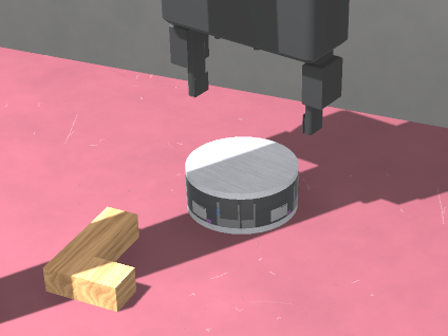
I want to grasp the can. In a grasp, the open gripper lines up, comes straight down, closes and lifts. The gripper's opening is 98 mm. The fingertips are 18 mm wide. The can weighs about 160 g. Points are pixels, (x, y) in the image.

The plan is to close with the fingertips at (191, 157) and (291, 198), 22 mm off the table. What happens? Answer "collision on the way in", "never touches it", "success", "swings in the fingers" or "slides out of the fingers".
success
